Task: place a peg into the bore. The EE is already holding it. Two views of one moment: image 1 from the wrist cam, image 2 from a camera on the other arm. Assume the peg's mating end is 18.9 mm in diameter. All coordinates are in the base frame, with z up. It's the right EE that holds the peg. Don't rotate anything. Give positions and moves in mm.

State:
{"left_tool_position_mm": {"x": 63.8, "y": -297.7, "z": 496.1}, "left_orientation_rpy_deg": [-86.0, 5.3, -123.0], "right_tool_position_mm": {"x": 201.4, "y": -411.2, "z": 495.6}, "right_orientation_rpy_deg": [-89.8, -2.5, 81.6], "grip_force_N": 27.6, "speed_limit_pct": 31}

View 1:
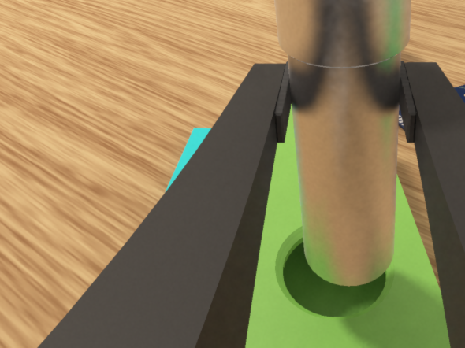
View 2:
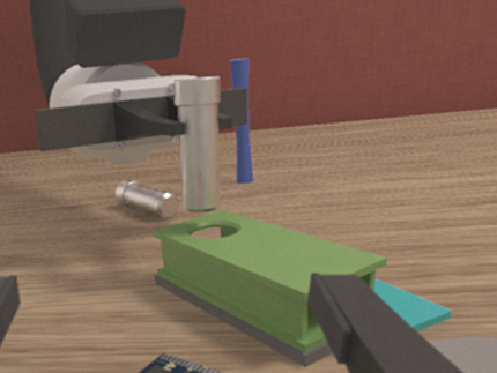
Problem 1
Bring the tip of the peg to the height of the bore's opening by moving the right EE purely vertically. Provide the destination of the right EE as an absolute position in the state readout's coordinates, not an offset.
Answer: {"x": 201.4, "y": -411.2, "z": 485.4}
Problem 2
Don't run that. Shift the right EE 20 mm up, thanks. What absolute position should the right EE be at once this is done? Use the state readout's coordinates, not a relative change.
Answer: {"x": 201.4, "y": -411.2, "z": 515.6}
